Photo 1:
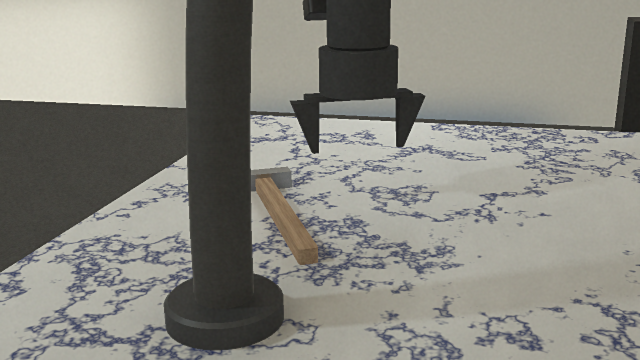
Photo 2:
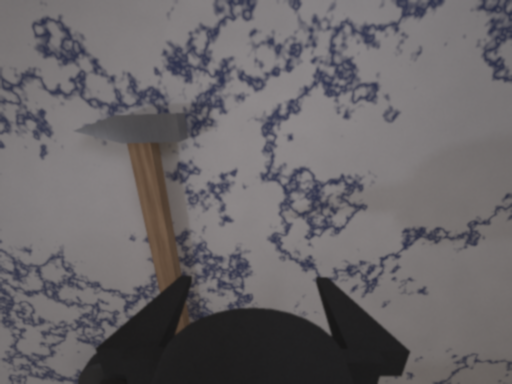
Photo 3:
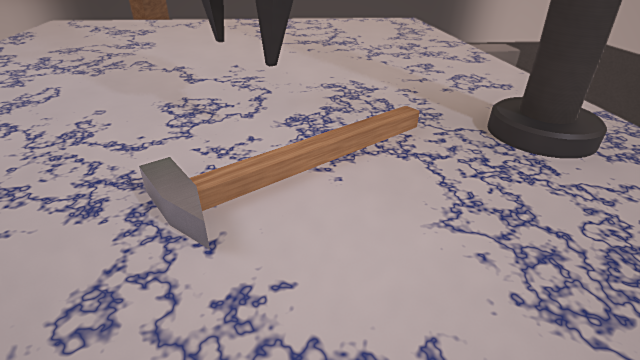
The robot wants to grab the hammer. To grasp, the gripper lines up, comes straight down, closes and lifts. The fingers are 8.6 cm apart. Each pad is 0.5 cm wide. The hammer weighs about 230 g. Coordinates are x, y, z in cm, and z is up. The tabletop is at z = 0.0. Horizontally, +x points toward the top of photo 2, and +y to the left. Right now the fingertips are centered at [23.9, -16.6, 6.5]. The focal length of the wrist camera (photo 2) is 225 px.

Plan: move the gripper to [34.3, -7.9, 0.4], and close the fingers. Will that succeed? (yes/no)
no
